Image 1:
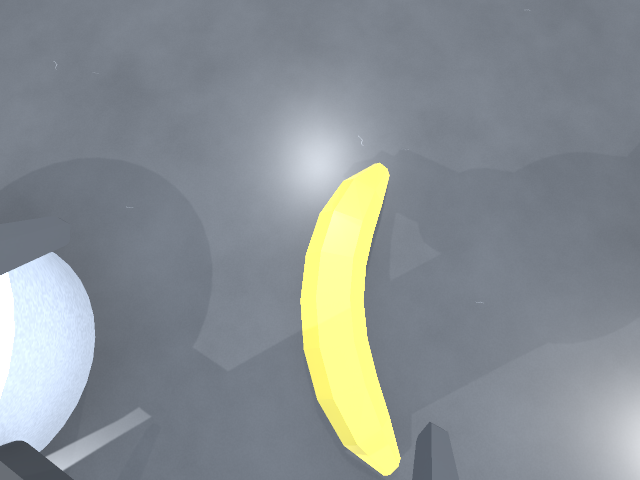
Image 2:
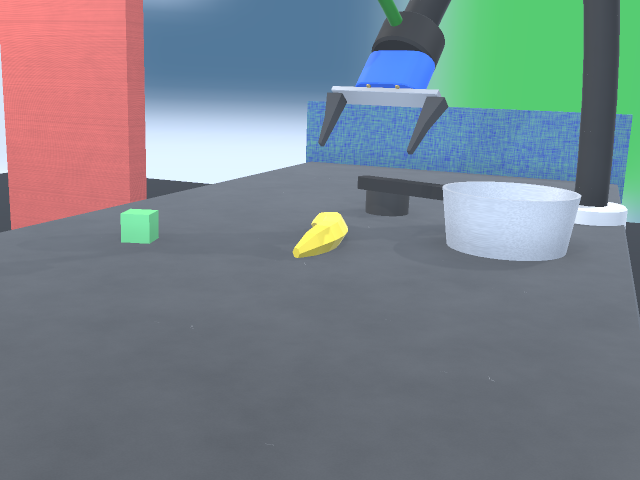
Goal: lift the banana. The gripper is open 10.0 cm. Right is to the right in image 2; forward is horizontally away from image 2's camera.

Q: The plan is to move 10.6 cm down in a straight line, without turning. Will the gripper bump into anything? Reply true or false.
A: true
